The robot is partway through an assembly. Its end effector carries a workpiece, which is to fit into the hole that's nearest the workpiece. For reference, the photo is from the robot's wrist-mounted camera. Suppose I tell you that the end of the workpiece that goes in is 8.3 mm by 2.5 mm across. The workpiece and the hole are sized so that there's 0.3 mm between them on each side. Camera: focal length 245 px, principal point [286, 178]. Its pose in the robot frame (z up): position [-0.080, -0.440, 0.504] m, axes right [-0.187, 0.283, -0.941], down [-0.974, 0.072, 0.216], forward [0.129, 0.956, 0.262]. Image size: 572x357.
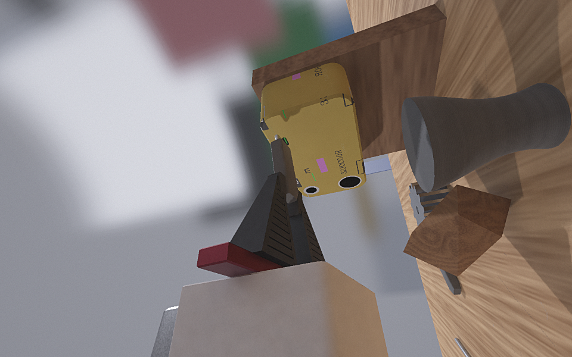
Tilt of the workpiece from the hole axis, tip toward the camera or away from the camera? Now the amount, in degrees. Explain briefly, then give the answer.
If it were straight, the workpiece would be seen about 46° from end-on
It's seen about 45° from end-on
Its tail end leans 46 - 45 = 1° toward the camera, so its tip points away from the camera
Final answer: Away, 1 degree

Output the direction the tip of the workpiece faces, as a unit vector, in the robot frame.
[0.88, 0.47, 0.10]

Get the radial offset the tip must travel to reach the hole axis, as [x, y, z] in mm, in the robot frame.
[-6.4, 12.0, 0.2]

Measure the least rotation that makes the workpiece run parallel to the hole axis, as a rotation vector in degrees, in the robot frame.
[-3, 5, 0]

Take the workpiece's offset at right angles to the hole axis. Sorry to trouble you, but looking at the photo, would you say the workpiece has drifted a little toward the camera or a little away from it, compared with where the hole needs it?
toward

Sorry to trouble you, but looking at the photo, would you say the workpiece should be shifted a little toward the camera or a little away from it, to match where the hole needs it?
away

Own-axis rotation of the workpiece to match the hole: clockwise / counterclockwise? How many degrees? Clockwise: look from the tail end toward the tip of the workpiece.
Can't tell exactly from this view: probably between 15 degrees clockwise and 15 degrees counterclockwise. I'd look again from closer, or from another side.

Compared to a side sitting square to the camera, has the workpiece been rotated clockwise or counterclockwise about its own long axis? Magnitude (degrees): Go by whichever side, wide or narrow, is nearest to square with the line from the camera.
Unclear from this view: somewhere between 6 degrees counterclockwise and 35 degrees counterclockwise. A closer look or another angle would help.

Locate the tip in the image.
[279, 138]

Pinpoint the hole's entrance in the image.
[285, 141]

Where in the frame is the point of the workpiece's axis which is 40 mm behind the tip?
[287, 188]

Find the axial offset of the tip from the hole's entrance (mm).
9.0 mm

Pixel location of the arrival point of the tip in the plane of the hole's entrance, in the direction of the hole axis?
[279, 128]

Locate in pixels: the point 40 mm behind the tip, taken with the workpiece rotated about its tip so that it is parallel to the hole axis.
[280, 190]
